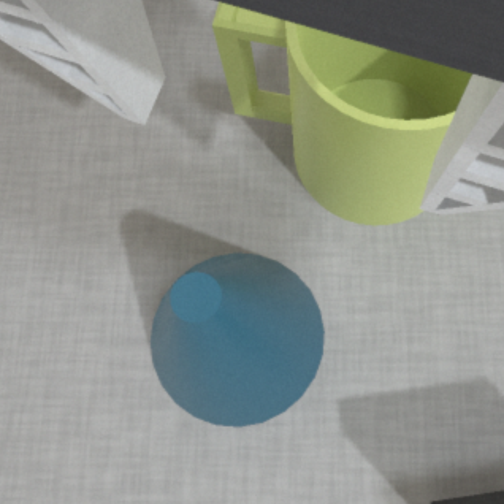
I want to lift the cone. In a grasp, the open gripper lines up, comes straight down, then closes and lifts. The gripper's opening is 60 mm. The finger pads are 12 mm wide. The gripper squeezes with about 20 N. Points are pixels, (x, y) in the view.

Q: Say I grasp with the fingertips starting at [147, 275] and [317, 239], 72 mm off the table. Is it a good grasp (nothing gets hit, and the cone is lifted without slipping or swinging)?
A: No
